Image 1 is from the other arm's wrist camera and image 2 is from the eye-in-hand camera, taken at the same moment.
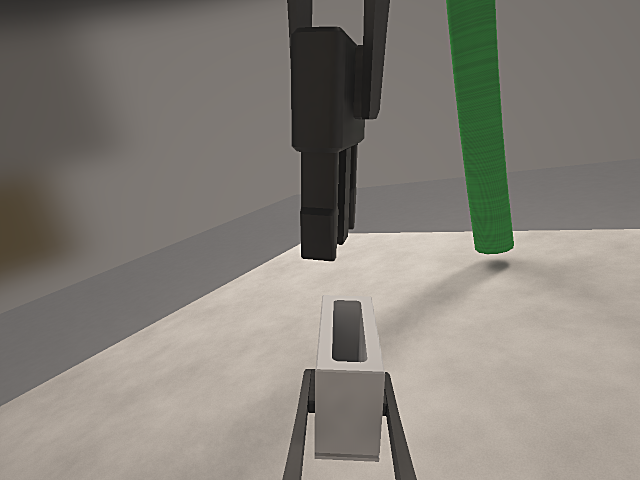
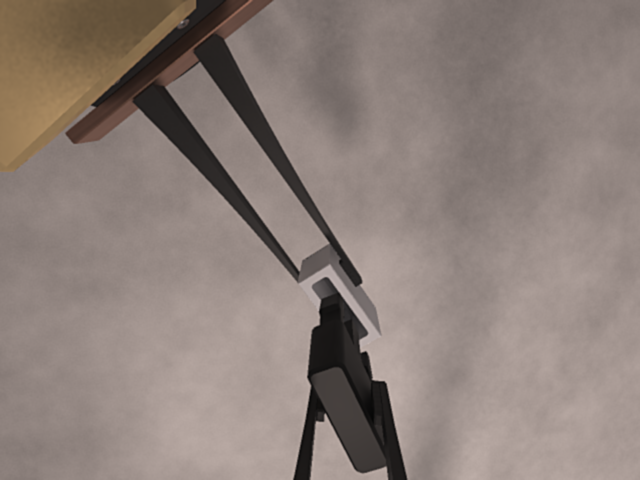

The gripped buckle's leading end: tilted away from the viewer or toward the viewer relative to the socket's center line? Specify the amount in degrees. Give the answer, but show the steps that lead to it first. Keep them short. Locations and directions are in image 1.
If it were straight, the gripped buckle would be seen about 73° from end-on
It's seen about 73° from end-on
Its tail end leans 73 - 73 = 0°
Final answer: 0 degrees
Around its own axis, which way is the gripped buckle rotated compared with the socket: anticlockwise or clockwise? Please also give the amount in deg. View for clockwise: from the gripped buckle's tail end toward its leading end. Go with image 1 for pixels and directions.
Clockwise, 11 degrees
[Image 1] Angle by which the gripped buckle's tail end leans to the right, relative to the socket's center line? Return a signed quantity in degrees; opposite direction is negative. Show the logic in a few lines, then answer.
Leading end at (331, 240)
30 mm back along its center line: (333, 120)
If it were straight, that would be at (333, 120)
The difference has a component of 0.0 px to the right
At about 4.19 px/mm, that's 0.0 / 4.19 = 0.0 mm
Its tail end leans asin(0.0 / 30) = 0° that way
Final answer: 0
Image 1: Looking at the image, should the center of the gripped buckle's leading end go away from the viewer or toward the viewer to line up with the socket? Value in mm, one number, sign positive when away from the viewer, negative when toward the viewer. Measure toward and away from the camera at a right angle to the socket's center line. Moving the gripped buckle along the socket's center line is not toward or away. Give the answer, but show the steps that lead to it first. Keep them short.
Image 1: leading end at (331, 240), socket at (348, 326)
Image 2: leading end at (345, 329), socket at (340, 310)
Let g be the gap along the axis, d the offset away from image 1's camera, and s the offset to the right in image 1
s ≈ -5.4 mm
In image 1 it looks 21.7 mm out along the axis: 0.87 g + 0.49 d + 0.01 s = 21.7
In image 2 it looks 1.7 mm across the axis (right is positive): 0.51 d - 0.86 s = 1.7
Solving: g = 28.3 mm, d = -5.8 mm
Final answer: 5.8
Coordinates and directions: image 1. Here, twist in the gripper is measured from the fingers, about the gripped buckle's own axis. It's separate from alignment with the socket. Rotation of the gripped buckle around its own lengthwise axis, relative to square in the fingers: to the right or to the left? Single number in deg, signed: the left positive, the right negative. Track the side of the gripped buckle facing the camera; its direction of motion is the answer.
-24
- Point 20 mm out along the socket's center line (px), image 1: (350, 262)
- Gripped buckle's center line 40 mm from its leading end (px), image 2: (349, 404)
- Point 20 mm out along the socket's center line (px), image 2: (341, 334)
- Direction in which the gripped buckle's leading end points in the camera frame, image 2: [0.03, -0.32, 0.95]
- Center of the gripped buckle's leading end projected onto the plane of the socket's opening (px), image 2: (343, 295)
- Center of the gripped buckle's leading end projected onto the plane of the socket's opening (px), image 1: (329, 336)
